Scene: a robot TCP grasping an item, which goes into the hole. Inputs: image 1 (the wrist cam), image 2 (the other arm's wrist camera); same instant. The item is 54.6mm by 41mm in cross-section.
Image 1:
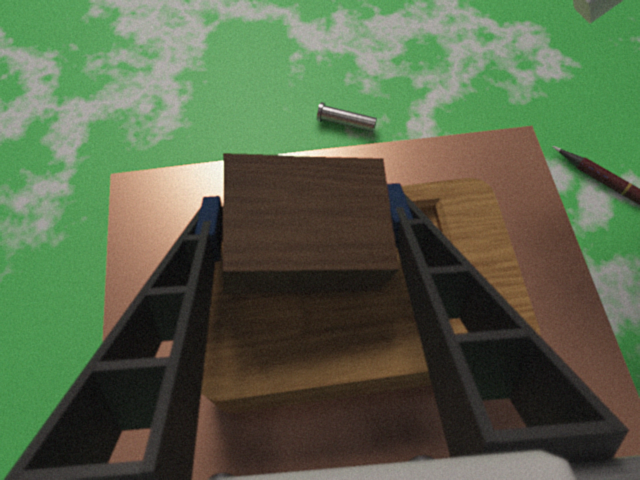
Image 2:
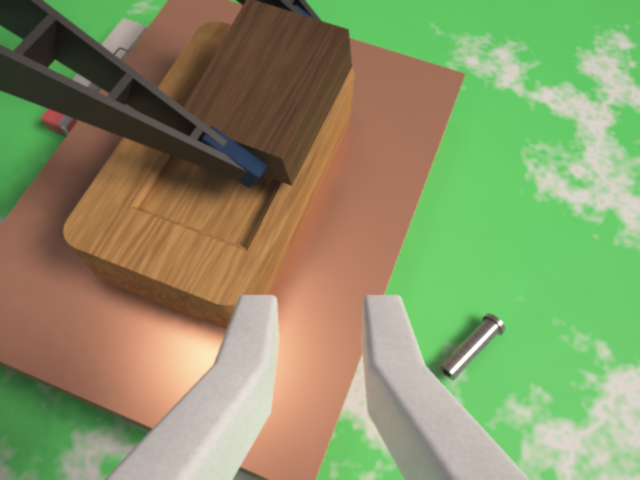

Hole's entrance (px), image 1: (374, 262)
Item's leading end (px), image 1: (300, 237)
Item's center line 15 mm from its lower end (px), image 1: (306, 219)
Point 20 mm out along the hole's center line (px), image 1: (380, 238)
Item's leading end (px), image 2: (274, 107)
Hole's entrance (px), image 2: (224, 163)
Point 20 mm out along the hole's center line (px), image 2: (217, 131)
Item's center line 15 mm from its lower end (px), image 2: (267, 85)
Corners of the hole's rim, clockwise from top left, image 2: (207, 93), (305, 126), (244, 244), (136, 204)
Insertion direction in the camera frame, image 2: [-0.02, 0.45, 0.89]
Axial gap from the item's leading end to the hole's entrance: 8.2 mm
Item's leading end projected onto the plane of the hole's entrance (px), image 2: (275, 121)
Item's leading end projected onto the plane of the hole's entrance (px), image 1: (301, 247)
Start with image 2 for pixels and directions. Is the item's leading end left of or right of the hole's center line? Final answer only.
Right
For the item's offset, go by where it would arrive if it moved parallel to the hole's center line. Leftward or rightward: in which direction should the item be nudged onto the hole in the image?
Leftward
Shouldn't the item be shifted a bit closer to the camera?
Yes
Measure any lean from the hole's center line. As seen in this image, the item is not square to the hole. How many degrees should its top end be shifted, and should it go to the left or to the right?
9 degrees, to the right
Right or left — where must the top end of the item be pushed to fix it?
It must be pushed to the right.
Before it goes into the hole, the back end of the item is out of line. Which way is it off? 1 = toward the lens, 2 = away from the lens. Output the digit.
1
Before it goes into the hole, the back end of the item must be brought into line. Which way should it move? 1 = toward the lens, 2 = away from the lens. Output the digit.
2
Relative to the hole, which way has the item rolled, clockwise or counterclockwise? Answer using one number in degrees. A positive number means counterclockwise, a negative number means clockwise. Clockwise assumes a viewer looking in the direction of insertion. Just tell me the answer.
-3
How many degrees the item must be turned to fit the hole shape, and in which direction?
3° counterclockwise
